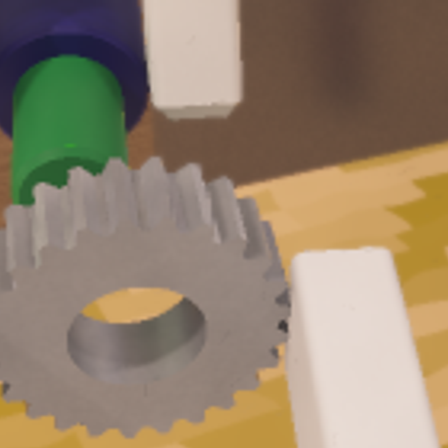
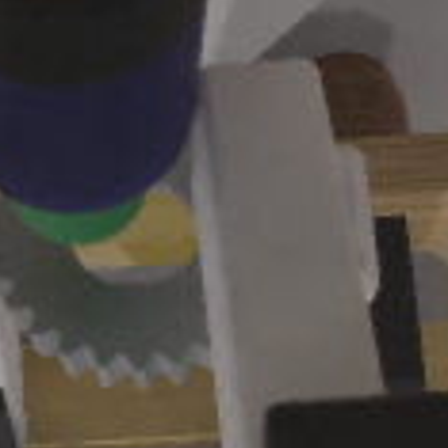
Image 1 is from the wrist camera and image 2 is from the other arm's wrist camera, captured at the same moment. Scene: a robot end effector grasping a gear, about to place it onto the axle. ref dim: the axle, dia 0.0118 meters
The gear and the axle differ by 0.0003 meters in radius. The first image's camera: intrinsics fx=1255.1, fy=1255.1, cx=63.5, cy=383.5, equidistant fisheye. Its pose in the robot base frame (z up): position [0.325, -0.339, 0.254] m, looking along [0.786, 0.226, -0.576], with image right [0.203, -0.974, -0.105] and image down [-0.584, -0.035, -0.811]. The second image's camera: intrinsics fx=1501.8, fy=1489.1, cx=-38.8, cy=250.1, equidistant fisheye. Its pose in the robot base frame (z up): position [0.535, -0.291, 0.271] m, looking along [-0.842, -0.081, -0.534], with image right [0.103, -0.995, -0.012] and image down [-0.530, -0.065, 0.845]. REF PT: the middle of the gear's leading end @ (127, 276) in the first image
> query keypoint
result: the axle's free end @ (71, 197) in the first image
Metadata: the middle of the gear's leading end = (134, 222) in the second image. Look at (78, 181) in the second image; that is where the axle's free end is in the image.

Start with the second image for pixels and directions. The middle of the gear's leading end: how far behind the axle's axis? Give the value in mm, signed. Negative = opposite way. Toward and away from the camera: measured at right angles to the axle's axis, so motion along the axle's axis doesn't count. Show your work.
The second image: leading end at (134, 222), axle at (78, 181)
The first image: leading end at (127, 276), axle at (71, 197)
Let g be the gap along the axis, d the offset away from the second image's camera, and s the offset to the right in the second image
s ≈ 4.9 mm
In the second image it looks 4.1 mm out along the axis: 0.35 g - 0.94 d + 0.05 s = 4.1
In the first image it looks 7.4 mm out along the axis: 0.66 g + 0.75 d - 0.08 s = 7.4
Solving: g = 11.6 mm, d = 0.2 mm
=> 0.2
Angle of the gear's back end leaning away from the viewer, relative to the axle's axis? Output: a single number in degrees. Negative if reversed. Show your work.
Leading end at (134, 222)
10 mm back along its center line: (138, 255)
If it were straight, that would be at (133, 255)
The difference has a component of 0.6 px toward the viewer
At about 9.68 px/mm, that's 0.6 / 9.68 = 0.1 mm
Its back end leans asin(0.1 / 10) = 1° that way, so its leading end points away from the viewer
=> -1
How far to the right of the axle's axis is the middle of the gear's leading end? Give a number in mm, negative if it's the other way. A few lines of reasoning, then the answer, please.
Leading end at (134, 222), axle at (78, 181)
Gap along the axis ≈ 11.5 mm
Pushed straight on, it lands at (136, 178)
Its miss has a component of 58.5 px to the right
Scale that way ≈ 11.87 px/mm
Offset = 58.5 / 11.87 = 4.9 mm
=> 4.9
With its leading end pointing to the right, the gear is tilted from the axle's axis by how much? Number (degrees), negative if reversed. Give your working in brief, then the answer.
Leading end at (134, 222)
10 mm back along its center line: (138, 255)
If it were straight, that would be at (133, 255)
The difference has a component of 5.7 px to the right
At about 10.21 px/mm, that's 5.7 / 10.21 = 0.6 mm
Its back end leans asin(0.6 / 10) = 3° that way, so its leading end points to the left
=> -3
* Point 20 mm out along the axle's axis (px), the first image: (76, 348)
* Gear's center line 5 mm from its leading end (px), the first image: (133, 314)
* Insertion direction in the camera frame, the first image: [-0.02, -0.76, 0.65]
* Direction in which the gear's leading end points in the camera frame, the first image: [-0.07, -0.75, 0.66]
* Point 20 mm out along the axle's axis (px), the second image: (82, 253)
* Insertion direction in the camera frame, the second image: [-0.09, -0.31, -0.95]
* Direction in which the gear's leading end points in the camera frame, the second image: [-0.15, -0.31, -0.94]
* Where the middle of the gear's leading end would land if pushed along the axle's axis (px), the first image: (121, 193)
